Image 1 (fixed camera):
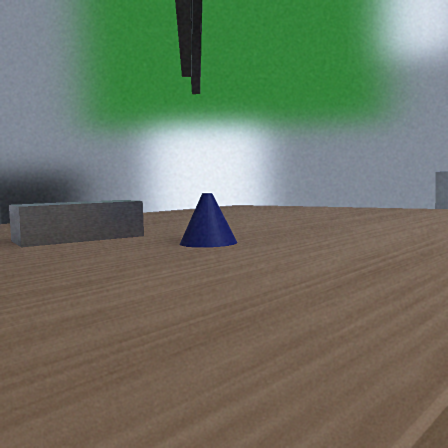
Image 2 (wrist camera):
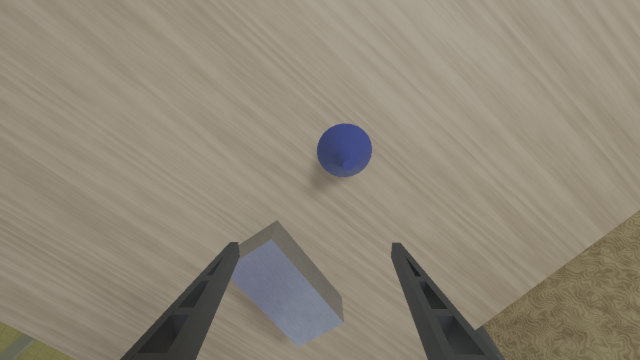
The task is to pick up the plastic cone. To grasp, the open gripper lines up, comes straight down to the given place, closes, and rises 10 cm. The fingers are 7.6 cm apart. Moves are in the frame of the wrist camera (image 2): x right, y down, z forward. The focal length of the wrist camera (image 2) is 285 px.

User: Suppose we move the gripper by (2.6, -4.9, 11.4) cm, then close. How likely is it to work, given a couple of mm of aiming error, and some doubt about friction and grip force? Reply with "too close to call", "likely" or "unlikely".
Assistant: too close to call

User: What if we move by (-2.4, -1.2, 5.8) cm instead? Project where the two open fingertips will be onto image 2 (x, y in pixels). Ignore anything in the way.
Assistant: (228, 212) and (336, 212)

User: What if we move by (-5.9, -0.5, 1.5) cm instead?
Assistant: (139, 233) and (277, 234)

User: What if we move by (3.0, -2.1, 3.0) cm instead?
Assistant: (303, 202) and (429, 203)

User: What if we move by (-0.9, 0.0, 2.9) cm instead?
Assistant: (237, 237) and (364, 238)

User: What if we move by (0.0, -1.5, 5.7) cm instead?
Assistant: (262, 207) and (371, 207)

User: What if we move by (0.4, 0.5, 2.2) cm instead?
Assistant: (256, 249) and (388, 249)

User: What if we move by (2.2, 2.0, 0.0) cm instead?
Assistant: (284, 288) and (436, 289)
